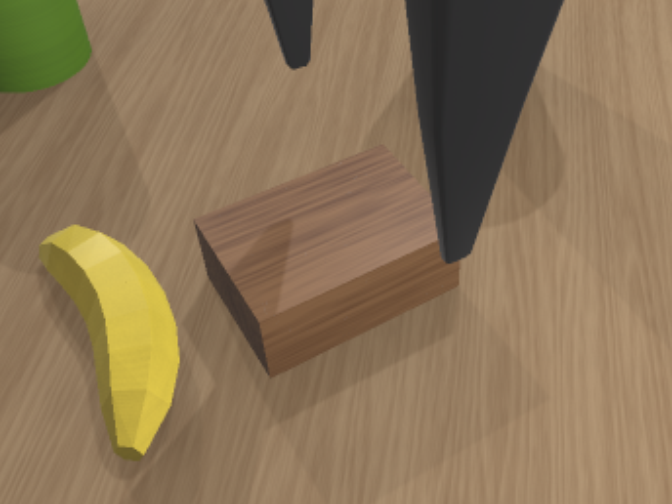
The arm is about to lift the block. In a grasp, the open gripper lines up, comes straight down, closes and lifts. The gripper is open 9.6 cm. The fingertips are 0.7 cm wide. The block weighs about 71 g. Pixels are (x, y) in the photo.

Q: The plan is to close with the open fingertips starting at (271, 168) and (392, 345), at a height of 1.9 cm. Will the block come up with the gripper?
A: Yes.
